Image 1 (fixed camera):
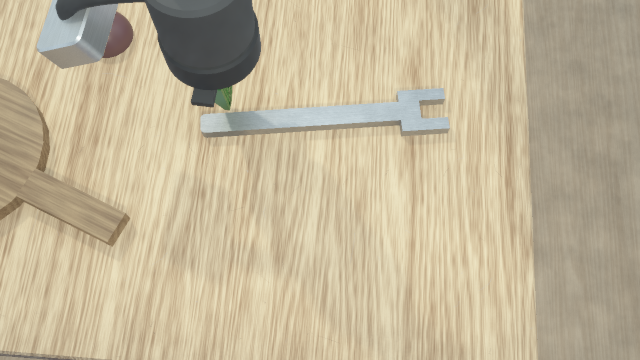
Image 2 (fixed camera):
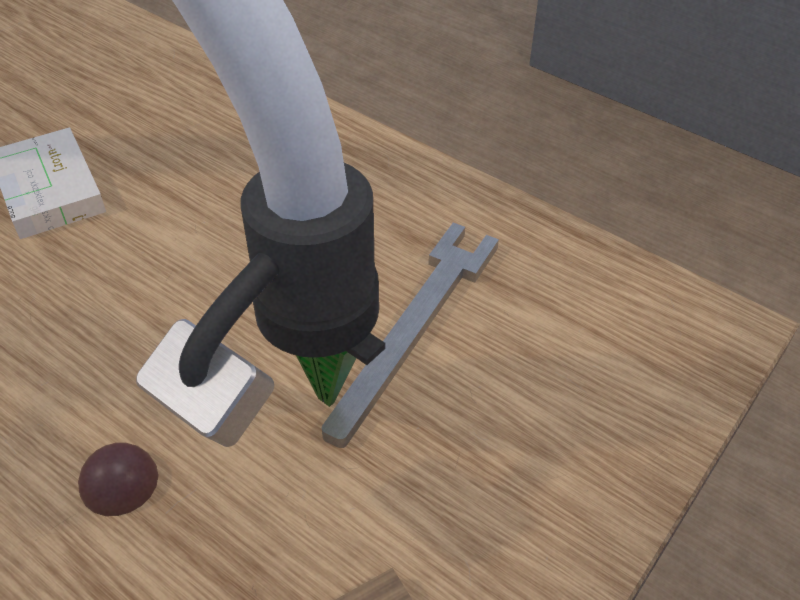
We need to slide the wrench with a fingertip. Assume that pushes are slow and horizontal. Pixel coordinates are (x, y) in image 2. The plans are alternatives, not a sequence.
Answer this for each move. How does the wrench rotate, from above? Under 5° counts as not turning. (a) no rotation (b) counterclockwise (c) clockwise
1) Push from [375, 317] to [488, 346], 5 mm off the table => b
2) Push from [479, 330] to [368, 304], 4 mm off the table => b
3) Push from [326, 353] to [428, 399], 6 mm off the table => b
